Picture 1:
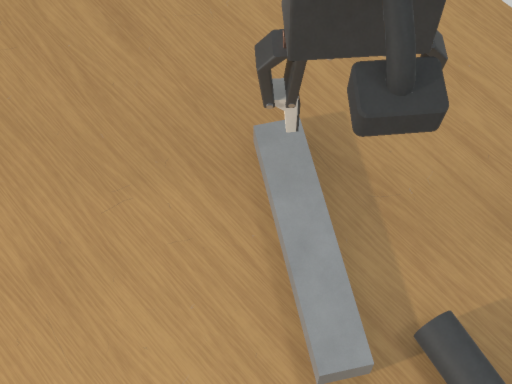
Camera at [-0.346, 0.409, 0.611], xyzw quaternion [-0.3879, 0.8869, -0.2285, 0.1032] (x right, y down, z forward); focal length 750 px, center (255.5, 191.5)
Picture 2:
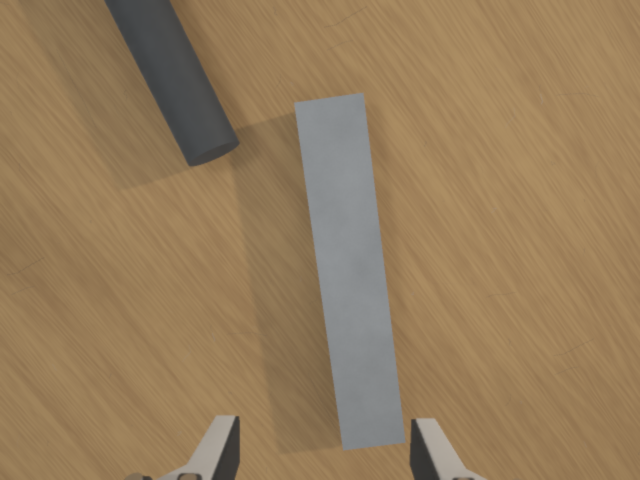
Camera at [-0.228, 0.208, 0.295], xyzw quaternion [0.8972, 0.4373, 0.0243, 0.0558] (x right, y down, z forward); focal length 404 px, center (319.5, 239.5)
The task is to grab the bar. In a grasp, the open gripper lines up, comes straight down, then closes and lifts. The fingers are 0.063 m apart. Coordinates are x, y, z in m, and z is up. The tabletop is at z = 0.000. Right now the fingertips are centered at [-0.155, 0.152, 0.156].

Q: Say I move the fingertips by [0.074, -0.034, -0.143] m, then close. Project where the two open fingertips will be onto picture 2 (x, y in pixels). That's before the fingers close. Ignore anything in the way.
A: [306, 420] and [391, 421]

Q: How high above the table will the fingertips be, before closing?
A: 0.012 m

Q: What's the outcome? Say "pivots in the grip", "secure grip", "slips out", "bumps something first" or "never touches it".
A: bumps something first

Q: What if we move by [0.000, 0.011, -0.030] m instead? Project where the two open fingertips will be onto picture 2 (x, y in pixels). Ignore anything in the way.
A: [273, 382] and [415, 384]

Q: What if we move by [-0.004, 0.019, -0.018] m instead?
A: [279, 378] and [433, 380]

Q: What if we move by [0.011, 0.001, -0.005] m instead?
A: [261, 450] and [425, 453]

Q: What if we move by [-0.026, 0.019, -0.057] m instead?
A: [258, 310] and [384, 312]

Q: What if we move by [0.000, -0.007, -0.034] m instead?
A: [243, 401] and [381, 403]

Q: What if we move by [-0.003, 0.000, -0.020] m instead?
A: [245, 404] and [395, 407]
